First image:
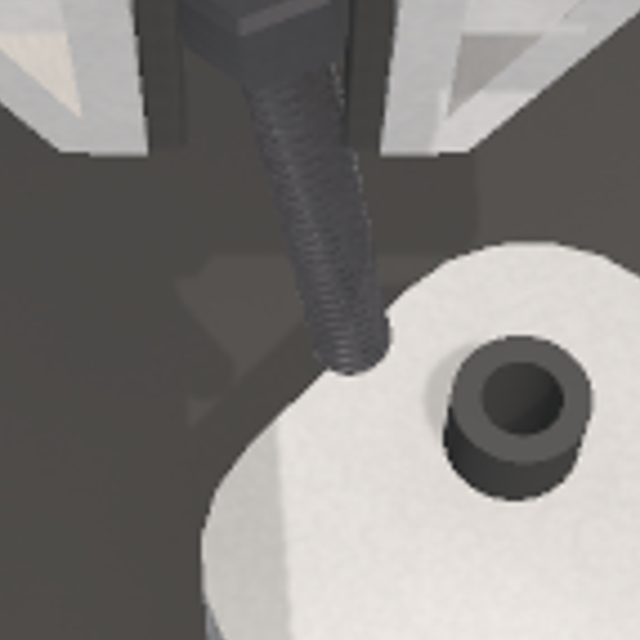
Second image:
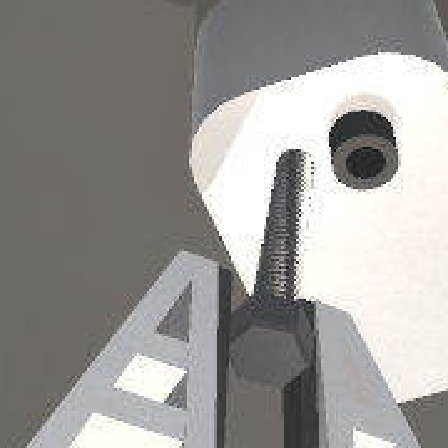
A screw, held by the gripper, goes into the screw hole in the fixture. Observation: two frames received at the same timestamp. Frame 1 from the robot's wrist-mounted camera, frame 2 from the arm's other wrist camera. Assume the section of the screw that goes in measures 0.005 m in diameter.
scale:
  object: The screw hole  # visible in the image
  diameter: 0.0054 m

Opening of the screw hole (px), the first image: (522, 398)
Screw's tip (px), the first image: (353, 342)
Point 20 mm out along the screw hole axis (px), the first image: (568, 221)
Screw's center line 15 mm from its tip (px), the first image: (317, 196)
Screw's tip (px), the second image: (295, 164)
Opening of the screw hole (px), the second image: (365, 162)
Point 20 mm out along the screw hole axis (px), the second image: (384, 272)
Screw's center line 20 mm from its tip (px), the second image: (280, 266)
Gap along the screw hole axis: 7 mm
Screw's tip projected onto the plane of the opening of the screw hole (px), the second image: (292, 131)
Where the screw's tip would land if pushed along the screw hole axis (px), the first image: (348, 396)
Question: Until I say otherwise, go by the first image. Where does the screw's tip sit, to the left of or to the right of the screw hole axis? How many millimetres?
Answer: 11 mm left
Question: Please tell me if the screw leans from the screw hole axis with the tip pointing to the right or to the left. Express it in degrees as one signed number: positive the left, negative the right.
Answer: -10.1
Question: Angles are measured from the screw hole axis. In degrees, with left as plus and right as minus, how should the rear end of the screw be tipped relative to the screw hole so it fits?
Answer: -10.1°
